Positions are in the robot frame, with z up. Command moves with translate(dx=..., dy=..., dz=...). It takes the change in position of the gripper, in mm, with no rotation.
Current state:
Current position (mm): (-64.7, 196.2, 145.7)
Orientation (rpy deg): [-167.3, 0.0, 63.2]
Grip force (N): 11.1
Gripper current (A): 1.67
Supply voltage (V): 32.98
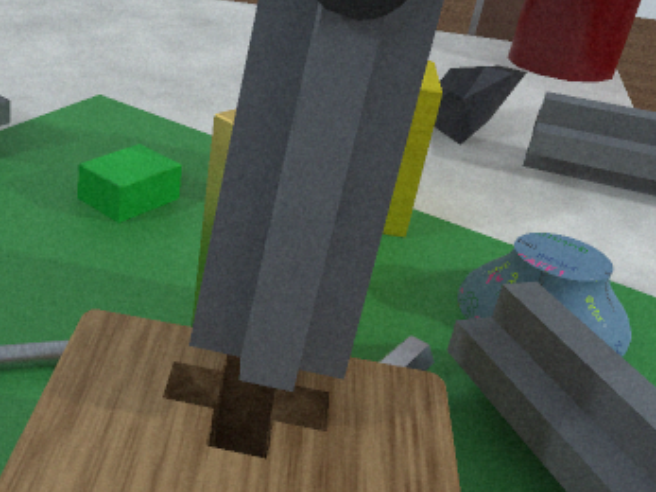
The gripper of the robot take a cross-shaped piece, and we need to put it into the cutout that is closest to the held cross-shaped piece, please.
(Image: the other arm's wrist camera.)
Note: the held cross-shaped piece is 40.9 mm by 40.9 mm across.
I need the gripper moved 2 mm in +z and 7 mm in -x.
translate(dx=-7.0, dy=0.0, dz=2.0)

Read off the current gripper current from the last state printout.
1.67 A
